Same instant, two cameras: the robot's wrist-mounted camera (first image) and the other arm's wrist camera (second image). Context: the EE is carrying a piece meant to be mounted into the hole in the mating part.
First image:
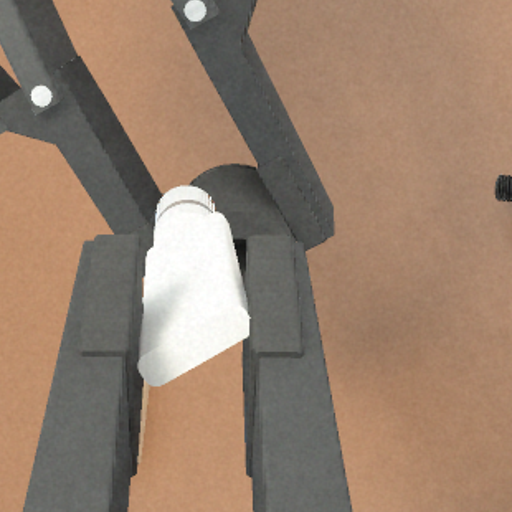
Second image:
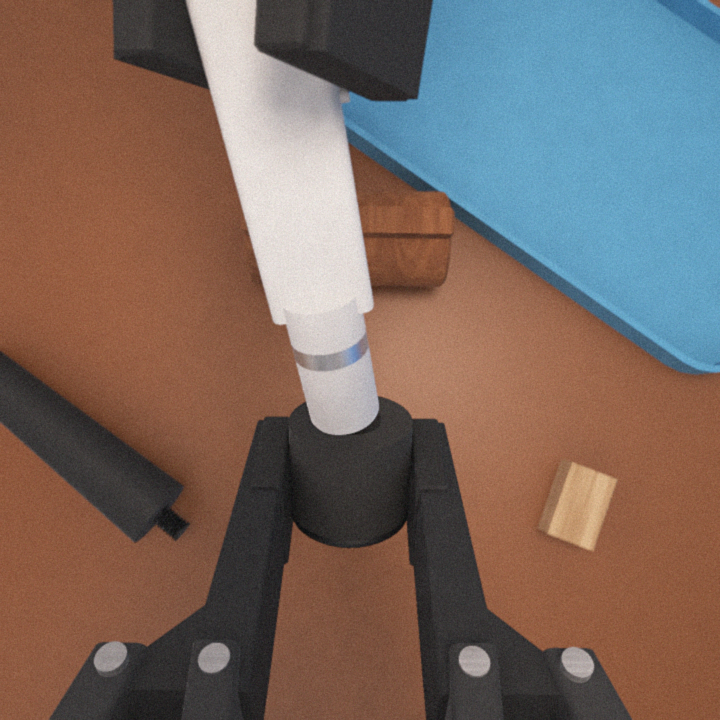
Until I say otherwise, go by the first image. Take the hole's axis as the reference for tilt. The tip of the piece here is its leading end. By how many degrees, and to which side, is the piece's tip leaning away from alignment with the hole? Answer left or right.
2 degrees, left
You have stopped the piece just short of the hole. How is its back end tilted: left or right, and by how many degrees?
Right, 2°
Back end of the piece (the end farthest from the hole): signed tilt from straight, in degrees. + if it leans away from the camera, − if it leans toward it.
-15°
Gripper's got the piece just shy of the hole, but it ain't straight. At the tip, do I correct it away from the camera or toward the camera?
Toward
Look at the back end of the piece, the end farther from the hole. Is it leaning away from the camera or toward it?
Toward it
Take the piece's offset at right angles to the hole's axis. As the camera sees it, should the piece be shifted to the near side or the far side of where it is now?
the far side
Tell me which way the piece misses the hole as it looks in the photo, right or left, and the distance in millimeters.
Left, 10.3 millimeters
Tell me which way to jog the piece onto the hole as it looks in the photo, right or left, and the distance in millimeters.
Right, 10.3 millimeters
